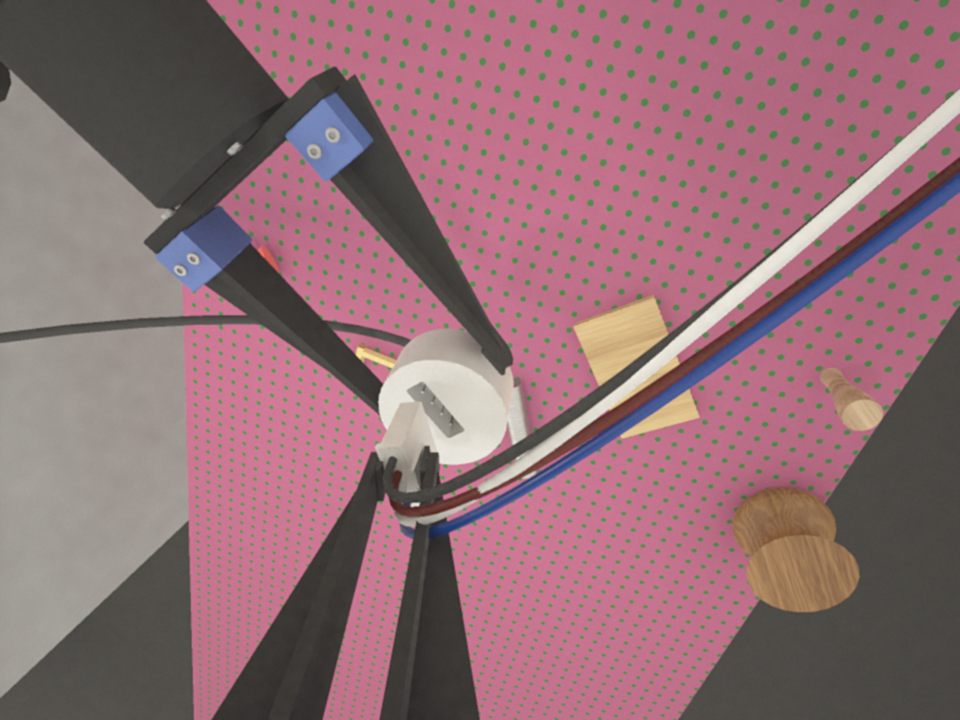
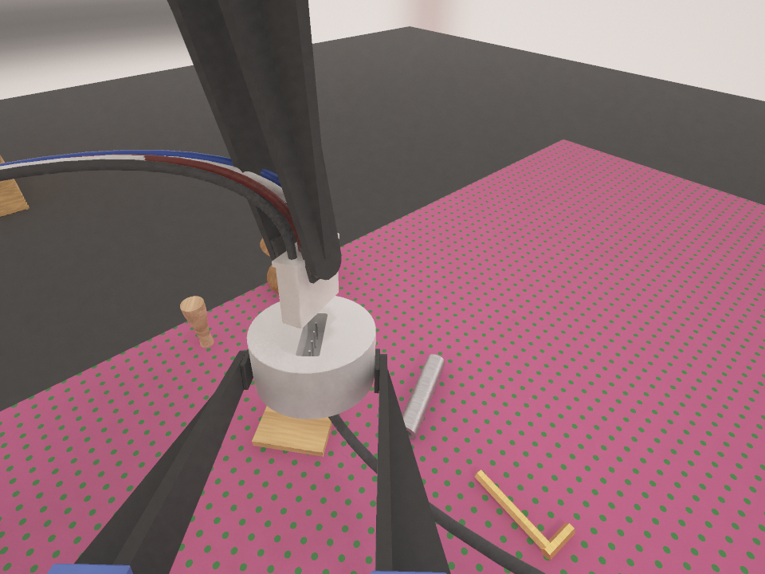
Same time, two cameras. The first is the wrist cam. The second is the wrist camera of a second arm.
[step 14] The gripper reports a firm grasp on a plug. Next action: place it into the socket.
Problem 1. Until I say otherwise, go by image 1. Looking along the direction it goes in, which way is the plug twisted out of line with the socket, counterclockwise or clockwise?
It's twisted 24° clockwise out of line.
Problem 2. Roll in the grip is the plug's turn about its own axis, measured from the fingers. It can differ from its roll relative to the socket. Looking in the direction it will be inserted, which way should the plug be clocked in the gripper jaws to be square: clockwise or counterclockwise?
Clockwise
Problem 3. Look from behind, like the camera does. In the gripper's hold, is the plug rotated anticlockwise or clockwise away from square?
It's rotated anticlockwise by 12 degrees.
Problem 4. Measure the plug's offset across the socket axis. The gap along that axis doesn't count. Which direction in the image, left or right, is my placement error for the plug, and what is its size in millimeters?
Left, 2.8 mm
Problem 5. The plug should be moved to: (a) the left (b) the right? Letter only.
b
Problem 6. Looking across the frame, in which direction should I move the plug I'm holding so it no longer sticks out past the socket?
To the right.
